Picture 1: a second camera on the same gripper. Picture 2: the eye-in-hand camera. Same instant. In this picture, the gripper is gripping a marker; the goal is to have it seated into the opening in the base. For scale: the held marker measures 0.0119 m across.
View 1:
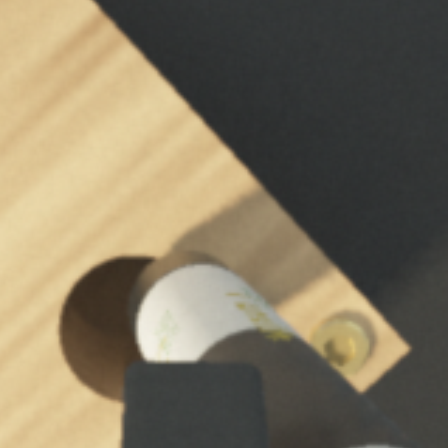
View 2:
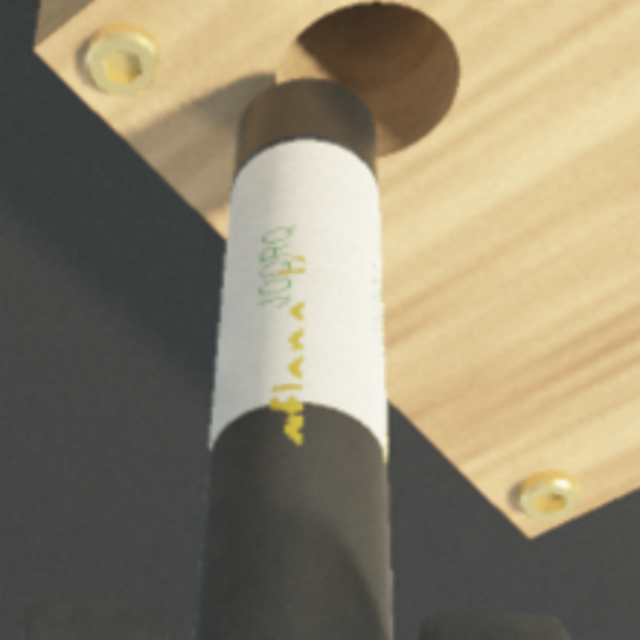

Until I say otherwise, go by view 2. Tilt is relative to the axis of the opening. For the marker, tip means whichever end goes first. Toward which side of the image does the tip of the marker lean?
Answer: Right

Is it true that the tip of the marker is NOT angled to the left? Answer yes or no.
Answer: yes

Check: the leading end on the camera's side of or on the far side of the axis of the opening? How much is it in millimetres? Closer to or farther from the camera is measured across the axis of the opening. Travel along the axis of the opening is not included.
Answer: far side, 2 mm

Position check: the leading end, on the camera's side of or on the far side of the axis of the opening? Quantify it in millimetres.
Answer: far side, 2 mm

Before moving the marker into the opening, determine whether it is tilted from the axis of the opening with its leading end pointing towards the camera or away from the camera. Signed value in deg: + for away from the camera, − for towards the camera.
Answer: 1

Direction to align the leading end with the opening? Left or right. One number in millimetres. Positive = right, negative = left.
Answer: 6

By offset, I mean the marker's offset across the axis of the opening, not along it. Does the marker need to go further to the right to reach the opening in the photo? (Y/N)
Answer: Y
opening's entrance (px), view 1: (134, 329)
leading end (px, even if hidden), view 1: (185, 307)
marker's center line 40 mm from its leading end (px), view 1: (257, 403)
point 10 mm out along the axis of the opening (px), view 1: (137, 349)
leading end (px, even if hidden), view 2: (305, 131)
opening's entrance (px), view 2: (367, 83)
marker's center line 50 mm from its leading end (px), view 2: (294, 569)
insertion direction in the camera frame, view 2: [0.07, -0.70, 0.71]
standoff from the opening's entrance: 3 mm
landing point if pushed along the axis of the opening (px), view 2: (304, 110)
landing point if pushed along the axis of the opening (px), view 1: (183, 301)
